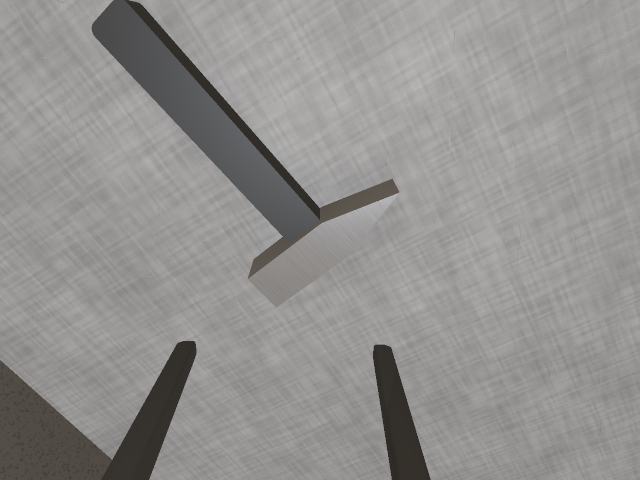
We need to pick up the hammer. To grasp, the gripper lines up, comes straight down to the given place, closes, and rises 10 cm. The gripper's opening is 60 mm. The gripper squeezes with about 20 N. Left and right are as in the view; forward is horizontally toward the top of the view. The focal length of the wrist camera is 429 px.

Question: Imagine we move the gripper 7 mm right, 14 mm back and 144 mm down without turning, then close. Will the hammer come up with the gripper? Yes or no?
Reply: No

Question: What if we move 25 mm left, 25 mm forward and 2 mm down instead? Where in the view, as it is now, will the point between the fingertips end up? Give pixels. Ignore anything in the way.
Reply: (204, 280)

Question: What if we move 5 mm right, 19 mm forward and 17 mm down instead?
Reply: (299, 274)

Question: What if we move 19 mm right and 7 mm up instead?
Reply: (342, 364)

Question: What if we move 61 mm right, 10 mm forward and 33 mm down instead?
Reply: (444, 274)
